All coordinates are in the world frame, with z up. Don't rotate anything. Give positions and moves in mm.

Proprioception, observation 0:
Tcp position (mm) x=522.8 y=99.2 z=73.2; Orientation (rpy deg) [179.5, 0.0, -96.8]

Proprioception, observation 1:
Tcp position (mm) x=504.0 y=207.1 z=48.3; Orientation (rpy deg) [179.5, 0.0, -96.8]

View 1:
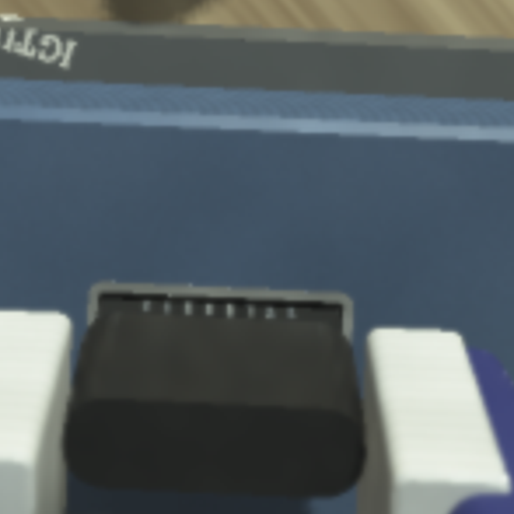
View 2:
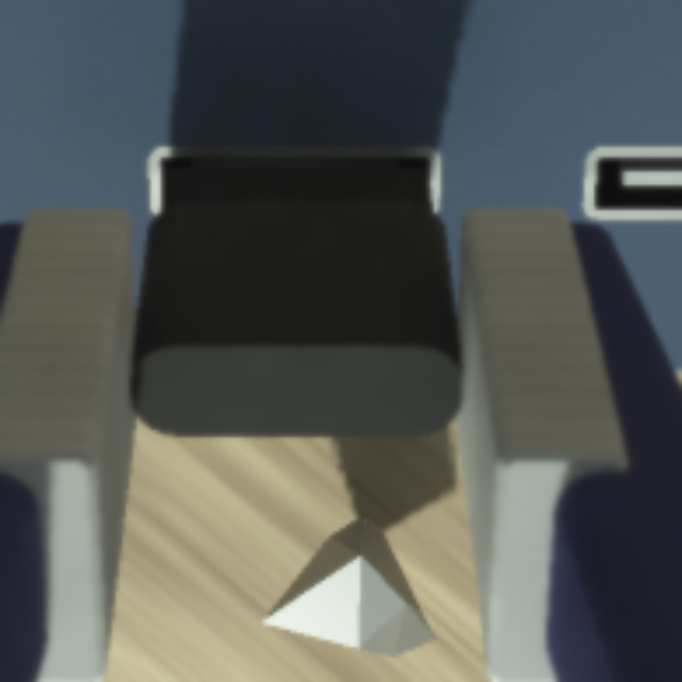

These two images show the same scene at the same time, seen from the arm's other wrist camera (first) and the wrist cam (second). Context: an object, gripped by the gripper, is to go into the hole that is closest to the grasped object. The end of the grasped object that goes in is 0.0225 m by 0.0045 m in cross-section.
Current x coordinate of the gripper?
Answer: 504.0 mm

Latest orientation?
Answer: [179.5, 0.0, -96.8]

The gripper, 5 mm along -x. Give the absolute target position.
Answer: x=499.0 y=207.1 z=48.3
